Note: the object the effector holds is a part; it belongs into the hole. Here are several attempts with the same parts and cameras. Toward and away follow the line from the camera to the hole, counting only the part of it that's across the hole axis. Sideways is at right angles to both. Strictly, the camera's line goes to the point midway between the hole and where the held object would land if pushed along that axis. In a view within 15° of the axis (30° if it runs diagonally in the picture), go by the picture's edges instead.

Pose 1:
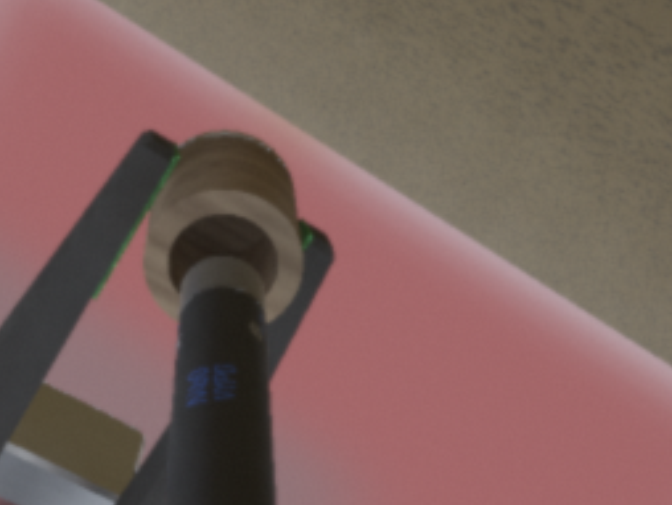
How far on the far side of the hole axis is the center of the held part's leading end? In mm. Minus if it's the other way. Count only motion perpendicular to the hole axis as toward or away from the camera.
0
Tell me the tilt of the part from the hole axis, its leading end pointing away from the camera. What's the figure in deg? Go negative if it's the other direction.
0
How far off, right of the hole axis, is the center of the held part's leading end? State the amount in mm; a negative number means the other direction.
0
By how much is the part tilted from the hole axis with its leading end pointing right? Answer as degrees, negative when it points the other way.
0

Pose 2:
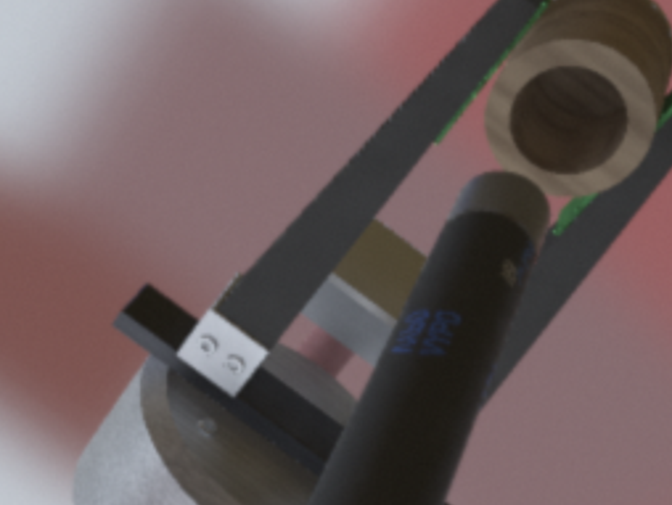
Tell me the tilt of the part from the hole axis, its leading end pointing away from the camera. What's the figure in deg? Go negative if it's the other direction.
-4
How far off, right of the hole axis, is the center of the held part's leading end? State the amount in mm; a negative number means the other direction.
-4

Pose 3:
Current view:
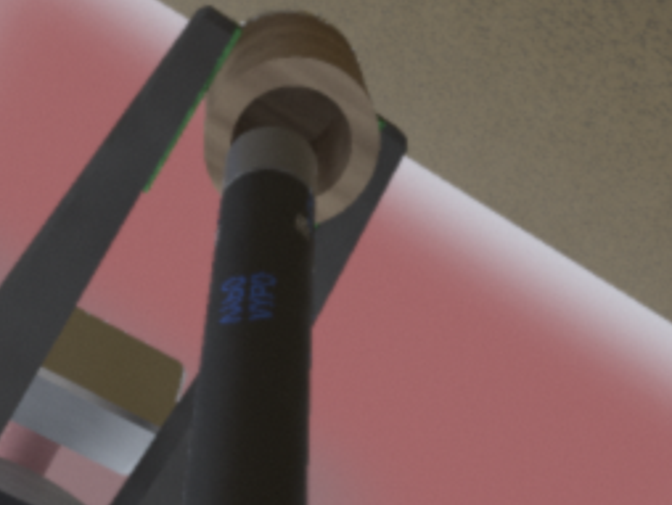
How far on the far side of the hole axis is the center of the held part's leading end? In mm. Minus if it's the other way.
-1
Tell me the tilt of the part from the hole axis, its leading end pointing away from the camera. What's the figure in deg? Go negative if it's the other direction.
-12
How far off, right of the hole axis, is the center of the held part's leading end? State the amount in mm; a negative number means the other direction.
-4
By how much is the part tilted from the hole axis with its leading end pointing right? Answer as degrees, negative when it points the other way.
6

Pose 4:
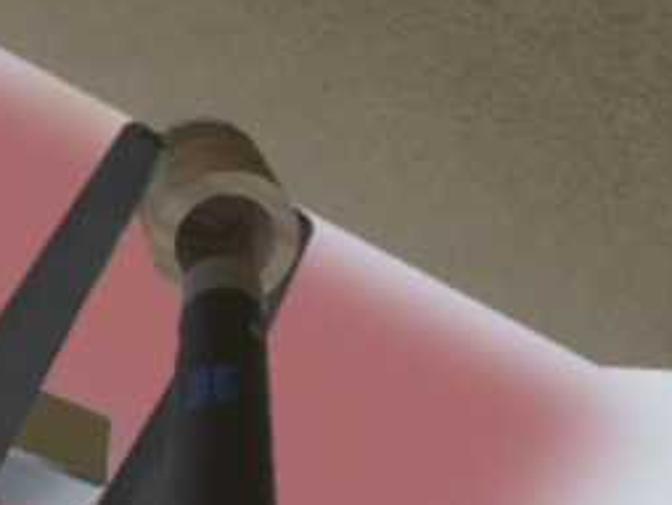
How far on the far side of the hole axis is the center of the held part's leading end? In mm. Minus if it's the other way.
-4
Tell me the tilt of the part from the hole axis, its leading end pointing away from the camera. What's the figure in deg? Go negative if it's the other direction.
4
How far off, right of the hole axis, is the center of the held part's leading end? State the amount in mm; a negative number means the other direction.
-4
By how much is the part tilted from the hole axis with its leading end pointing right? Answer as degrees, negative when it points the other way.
10

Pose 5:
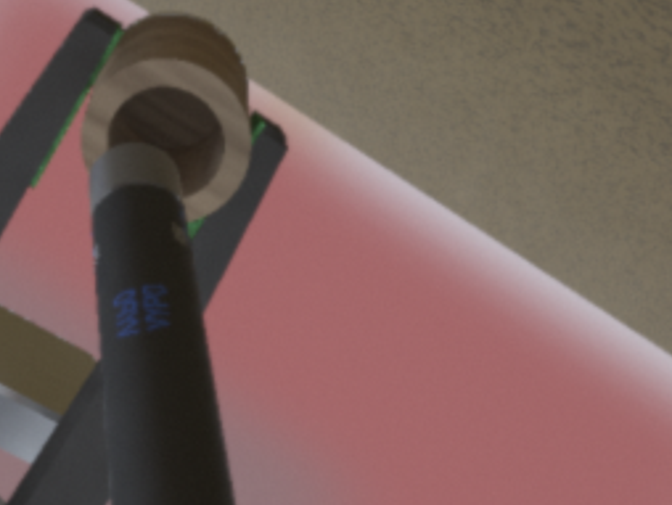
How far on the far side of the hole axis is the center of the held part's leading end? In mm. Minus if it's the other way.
1
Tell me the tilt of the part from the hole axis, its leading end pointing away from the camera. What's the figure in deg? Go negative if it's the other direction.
-10
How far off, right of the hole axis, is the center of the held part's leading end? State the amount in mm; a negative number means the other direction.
-4
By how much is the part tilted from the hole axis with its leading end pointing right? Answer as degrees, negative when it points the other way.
-9

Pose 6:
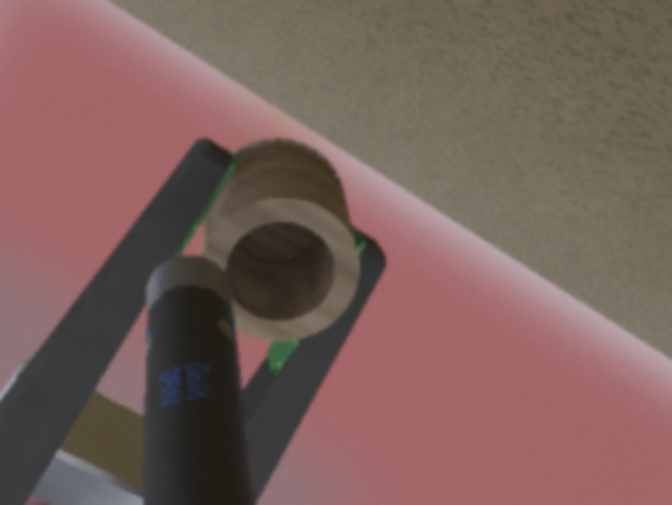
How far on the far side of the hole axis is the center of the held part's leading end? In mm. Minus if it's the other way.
-3
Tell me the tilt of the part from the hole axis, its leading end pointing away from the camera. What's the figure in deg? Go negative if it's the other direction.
0
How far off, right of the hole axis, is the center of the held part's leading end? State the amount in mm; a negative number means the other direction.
-17
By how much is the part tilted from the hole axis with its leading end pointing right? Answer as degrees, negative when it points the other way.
-3
